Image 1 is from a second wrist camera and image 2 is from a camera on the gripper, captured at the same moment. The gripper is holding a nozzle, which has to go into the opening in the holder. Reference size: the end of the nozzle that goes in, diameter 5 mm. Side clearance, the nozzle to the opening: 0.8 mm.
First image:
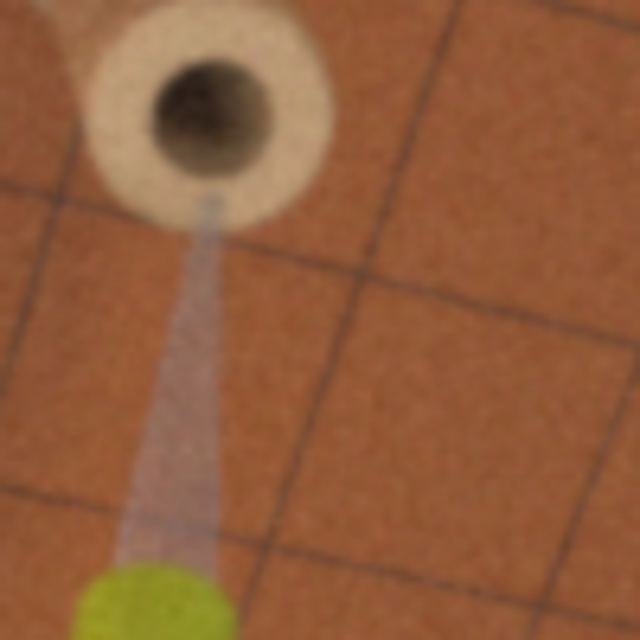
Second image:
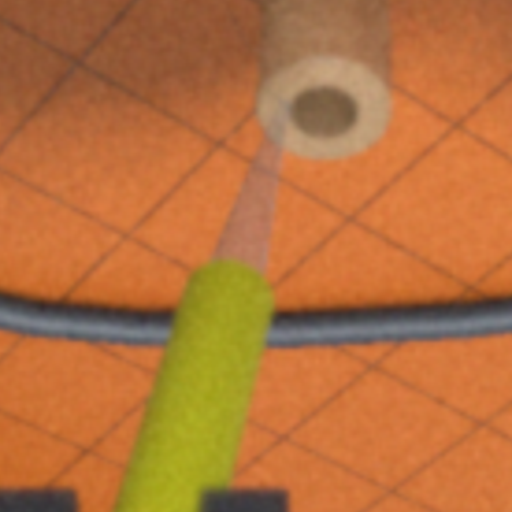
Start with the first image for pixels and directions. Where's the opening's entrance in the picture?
[212, 120]

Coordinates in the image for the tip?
[213, 196]

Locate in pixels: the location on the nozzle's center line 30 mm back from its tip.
[166, 555]

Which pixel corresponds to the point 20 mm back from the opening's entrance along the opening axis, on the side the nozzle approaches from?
[269, 276]

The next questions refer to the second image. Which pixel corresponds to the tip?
[283, 102]

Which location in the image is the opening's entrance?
[323, 112]

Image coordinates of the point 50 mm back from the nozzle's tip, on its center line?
[198, 406]

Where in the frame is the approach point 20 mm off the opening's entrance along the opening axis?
[322, 263]

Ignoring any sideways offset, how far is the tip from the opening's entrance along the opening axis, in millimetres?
0.3 mm

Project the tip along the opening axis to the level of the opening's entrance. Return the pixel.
[283, 100]

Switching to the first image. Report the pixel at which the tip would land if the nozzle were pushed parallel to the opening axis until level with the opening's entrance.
[212, 194]

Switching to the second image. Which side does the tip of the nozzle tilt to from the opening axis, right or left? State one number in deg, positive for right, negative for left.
6

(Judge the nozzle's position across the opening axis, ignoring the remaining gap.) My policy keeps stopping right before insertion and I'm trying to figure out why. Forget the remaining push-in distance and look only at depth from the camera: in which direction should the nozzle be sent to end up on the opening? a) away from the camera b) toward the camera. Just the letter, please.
a

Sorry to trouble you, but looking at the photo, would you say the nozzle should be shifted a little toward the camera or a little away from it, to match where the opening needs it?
away

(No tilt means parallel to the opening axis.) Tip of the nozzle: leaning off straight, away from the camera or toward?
Away

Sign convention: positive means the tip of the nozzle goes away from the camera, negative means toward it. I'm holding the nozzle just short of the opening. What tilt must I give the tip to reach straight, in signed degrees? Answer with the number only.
-15

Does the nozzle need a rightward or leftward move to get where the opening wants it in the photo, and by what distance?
Rightward, 3.9 mm

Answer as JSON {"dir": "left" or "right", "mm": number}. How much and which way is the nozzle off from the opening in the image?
{"dir": "left", "mm": 3.9}

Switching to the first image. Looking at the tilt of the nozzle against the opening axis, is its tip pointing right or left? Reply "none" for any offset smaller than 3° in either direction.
right

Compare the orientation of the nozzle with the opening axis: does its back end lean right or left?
left

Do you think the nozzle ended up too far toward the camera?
No

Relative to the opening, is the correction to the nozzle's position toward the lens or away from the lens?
Toward the lens
